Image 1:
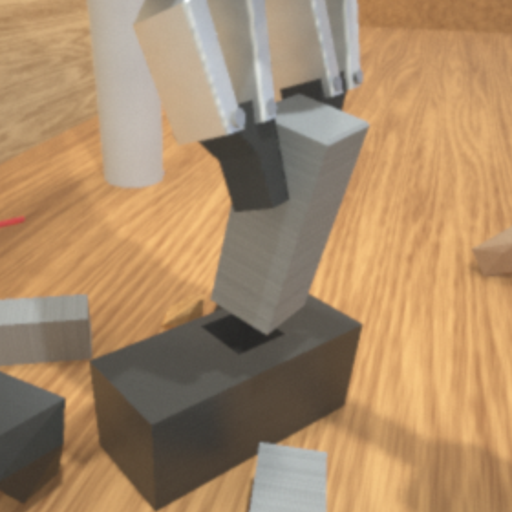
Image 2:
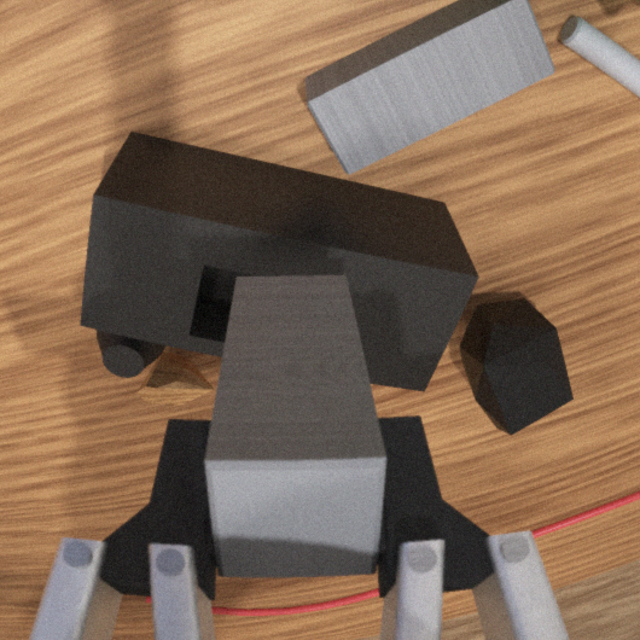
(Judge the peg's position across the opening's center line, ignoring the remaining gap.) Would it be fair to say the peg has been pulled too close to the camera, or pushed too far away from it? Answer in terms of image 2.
pulled

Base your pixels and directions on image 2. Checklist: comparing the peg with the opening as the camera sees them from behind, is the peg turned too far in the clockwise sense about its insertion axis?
No

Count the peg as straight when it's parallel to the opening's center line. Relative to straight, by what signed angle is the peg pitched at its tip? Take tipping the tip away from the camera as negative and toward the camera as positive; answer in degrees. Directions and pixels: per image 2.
-10.6°

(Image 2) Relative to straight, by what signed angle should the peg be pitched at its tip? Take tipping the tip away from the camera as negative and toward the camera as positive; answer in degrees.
+10.6°

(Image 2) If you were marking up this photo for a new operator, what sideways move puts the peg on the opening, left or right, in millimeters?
Left, 14 mm
